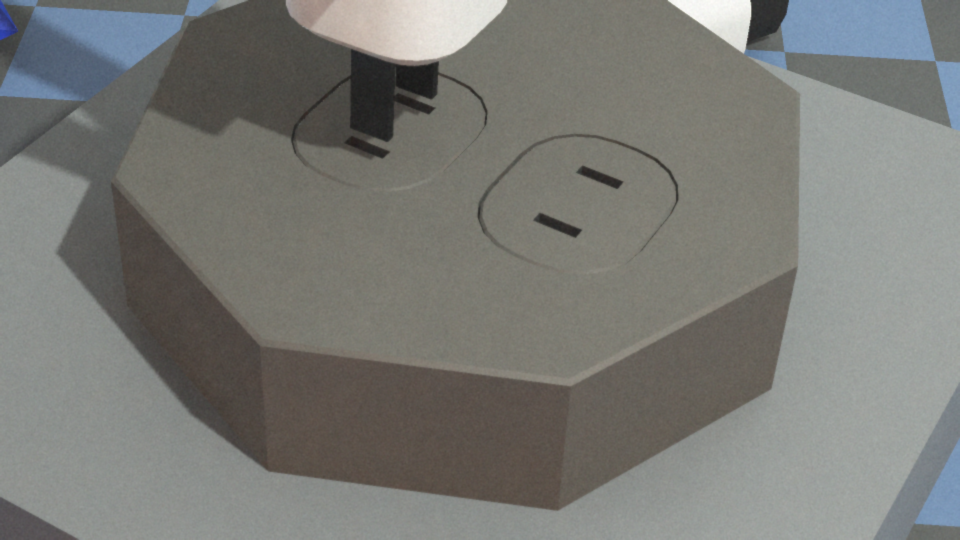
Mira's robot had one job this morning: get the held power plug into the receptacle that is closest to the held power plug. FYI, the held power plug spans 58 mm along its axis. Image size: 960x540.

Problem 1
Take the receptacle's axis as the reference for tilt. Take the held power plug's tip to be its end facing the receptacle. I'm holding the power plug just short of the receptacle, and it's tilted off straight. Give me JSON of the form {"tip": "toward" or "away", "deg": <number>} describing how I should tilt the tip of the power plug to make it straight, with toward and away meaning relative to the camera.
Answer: {"tip": "away", "deg": 2}

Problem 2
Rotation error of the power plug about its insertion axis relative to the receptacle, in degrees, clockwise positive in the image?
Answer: -2

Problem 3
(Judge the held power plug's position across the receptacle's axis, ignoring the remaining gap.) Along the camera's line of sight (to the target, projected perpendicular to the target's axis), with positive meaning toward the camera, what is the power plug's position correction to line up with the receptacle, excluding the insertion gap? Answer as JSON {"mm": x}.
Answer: {"mm": -3.3}

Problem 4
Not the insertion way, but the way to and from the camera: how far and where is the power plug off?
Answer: 3.3 mm too close to the camera
